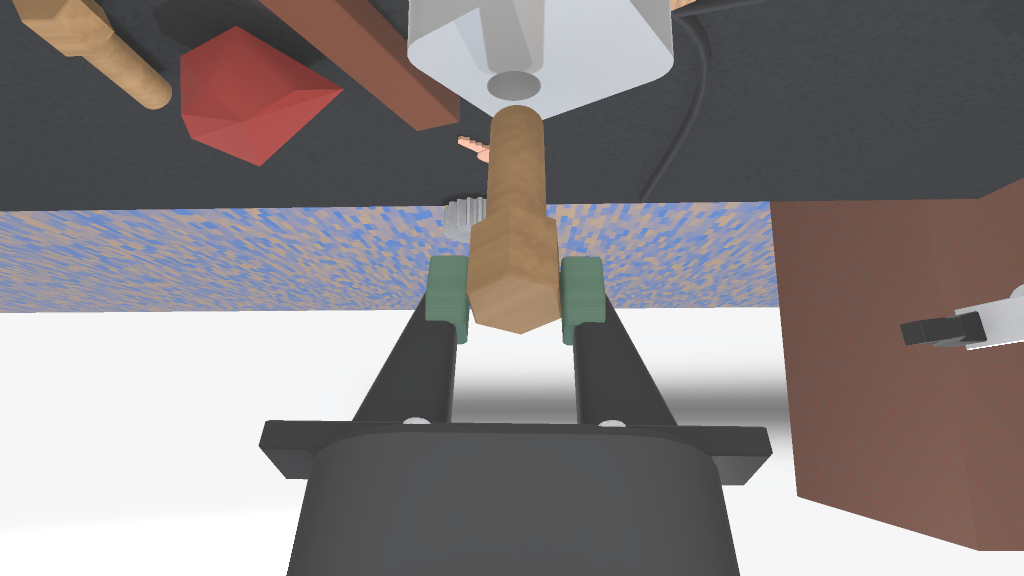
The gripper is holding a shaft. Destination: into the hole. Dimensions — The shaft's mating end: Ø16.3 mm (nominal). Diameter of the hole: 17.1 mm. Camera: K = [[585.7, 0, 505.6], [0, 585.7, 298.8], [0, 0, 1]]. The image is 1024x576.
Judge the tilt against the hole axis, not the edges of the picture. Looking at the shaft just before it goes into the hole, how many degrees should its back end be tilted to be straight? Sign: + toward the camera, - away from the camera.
-26°
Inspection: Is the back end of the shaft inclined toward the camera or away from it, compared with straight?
The back end is inclined 26° toward the camera.
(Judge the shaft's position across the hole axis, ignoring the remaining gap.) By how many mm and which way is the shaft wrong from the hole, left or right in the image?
1 mm right
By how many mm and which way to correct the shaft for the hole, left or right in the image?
1 mm left
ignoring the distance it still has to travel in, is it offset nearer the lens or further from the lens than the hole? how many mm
nearer the lens, 1 mm
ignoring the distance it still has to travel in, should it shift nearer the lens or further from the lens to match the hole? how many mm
further from the lens, 1 mm
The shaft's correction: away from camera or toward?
Away from the camera.
